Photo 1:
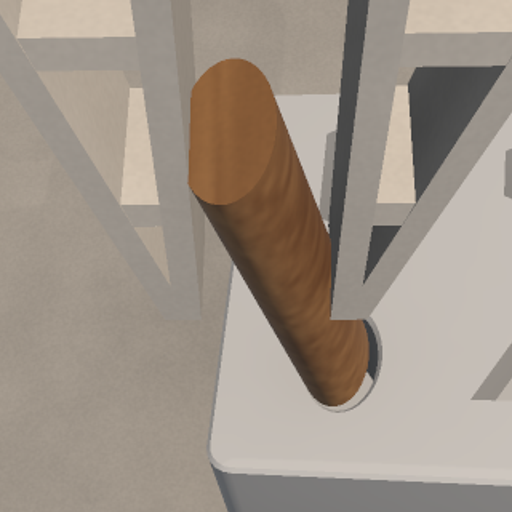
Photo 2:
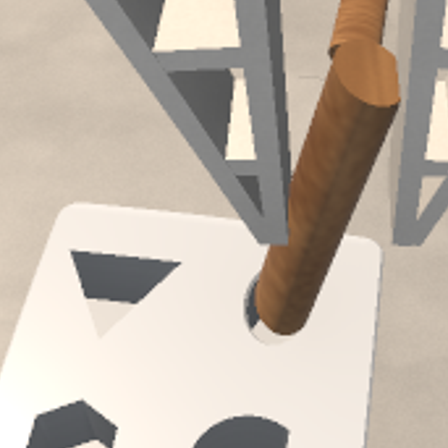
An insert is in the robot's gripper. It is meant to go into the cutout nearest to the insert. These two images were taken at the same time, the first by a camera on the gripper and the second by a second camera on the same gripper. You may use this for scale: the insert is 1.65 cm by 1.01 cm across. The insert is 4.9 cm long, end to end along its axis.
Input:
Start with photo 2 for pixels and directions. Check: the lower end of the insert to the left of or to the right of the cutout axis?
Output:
Right
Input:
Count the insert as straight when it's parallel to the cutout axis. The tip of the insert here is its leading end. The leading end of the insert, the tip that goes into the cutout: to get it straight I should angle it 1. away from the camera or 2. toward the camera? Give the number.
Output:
1
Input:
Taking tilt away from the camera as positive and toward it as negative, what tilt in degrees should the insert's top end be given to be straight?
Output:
-5°
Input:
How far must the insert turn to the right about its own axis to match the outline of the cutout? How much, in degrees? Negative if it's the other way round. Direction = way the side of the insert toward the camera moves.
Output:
-6
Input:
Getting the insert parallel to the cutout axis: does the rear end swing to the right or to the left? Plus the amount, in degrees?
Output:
Left, 10°
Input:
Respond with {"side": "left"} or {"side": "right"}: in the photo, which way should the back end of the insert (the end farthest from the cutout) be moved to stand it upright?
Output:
{"side": "left"}
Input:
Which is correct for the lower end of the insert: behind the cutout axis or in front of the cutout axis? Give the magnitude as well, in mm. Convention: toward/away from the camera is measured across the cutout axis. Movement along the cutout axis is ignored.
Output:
Behind, 0.1 mm
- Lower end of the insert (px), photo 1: (334, 353)
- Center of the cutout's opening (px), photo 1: (341, 357)
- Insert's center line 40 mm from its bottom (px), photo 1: (253, 186)
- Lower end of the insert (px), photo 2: (283, 298)
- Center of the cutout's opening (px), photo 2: (276, 302)
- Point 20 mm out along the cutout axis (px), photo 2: (282, 229)
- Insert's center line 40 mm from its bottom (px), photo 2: (350, 121)
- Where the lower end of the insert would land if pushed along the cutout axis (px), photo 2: (282, 303)
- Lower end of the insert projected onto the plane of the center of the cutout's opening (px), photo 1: (334, 358)
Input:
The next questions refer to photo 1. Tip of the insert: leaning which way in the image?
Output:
Right
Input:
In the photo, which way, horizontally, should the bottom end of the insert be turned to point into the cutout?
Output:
Left
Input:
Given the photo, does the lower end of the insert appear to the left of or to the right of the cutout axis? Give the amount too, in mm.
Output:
Left, 1.1 mm
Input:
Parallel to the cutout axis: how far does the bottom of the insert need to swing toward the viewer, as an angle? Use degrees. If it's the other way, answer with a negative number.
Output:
5
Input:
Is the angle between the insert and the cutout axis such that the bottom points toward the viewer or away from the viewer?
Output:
Away
